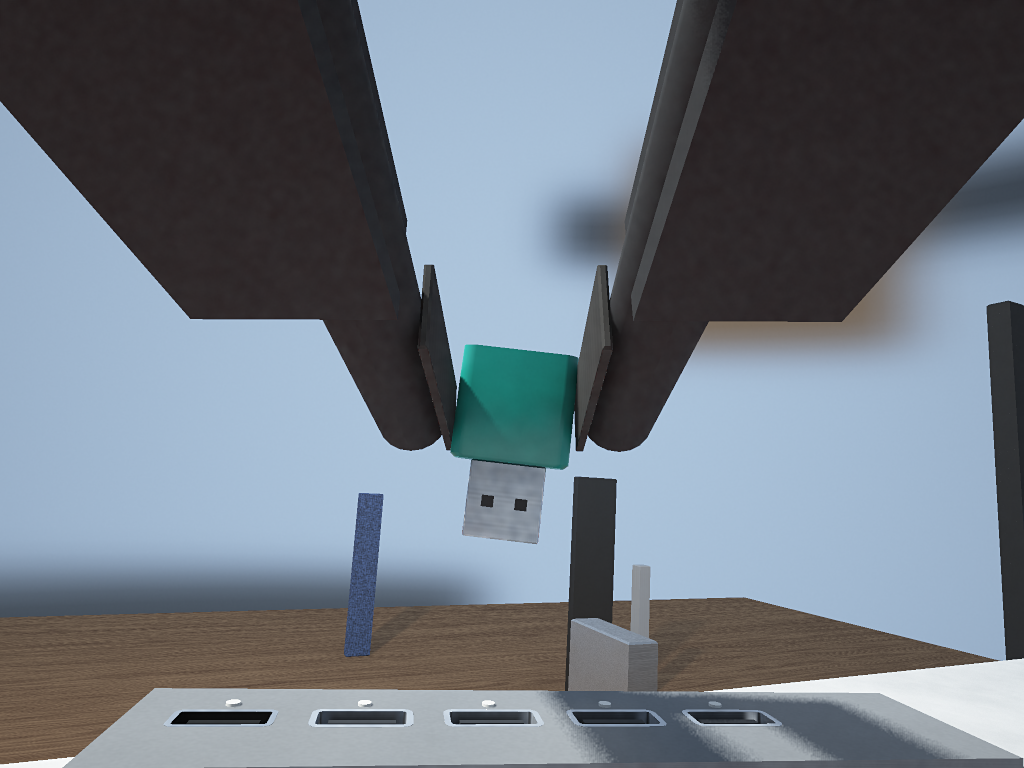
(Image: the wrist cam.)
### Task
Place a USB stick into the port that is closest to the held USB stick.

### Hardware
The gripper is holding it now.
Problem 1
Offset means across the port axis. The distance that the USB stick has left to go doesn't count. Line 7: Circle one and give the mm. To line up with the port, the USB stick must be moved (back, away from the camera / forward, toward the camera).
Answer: Forward, toward the camera, 2.9 mm
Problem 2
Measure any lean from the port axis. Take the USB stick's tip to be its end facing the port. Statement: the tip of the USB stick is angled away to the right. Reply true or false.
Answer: false
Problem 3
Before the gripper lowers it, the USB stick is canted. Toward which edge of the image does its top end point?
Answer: Right
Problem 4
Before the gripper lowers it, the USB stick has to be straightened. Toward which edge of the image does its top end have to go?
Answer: Left
